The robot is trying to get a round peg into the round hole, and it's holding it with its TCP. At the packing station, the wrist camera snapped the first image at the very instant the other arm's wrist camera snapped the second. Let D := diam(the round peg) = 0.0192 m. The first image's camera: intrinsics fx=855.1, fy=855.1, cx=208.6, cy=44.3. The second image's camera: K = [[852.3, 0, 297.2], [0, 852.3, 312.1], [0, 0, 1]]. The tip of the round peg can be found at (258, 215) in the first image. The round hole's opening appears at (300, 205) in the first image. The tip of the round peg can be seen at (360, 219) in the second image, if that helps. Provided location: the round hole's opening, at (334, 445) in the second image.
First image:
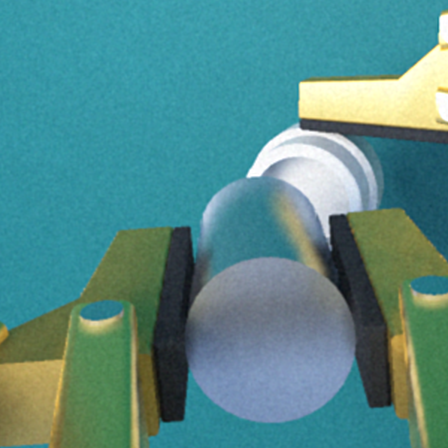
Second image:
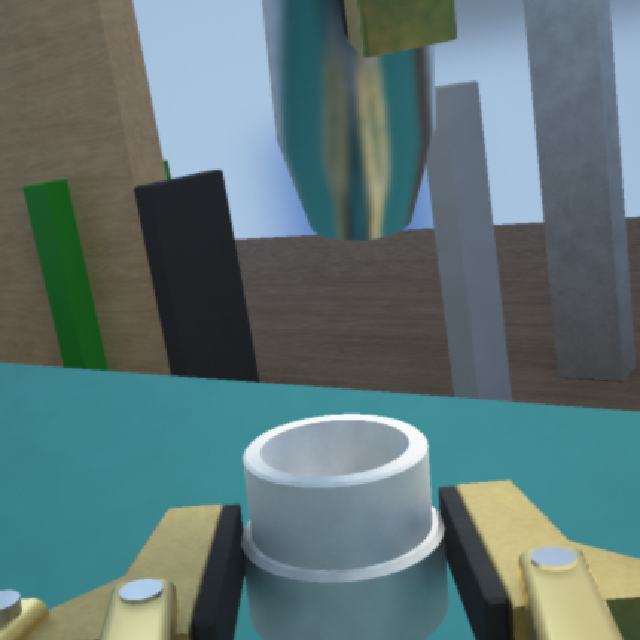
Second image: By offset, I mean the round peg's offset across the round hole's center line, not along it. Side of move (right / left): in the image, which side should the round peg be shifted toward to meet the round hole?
Left

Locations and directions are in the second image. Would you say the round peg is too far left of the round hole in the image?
No

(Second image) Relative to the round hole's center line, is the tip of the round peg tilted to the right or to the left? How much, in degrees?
0°

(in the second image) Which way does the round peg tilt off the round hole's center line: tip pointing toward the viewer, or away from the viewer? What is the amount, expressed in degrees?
Away, 16°

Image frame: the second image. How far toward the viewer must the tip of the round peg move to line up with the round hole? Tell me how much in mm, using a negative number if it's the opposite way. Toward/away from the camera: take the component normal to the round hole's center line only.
1

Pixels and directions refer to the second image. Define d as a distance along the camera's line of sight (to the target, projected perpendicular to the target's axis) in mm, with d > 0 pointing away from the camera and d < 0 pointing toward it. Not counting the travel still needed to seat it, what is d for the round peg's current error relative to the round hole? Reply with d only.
1
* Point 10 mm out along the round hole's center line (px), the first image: (289, 218)
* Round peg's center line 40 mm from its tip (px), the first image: (266, 307)
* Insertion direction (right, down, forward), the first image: [0.31, -0.07, 0.95]
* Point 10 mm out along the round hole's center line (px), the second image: (328, 374)
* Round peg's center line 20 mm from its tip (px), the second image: (350, 60)
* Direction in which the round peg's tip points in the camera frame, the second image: [0.09, 0.87, 0.48]
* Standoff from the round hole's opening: 30 mm
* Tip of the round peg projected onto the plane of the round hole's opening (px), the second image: (377, 439)
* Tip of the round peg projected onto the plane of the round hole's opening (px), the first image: (297, 176)

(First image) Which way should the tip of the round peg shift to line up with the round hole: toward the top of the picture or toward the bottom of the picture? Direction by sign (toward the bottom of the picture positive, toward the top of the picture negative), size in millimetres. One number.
6

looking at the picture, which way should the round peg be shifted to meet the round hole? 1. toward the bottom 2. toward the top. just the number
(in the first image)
1

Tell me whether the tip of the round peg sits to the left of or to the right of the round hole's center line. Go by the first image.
Left
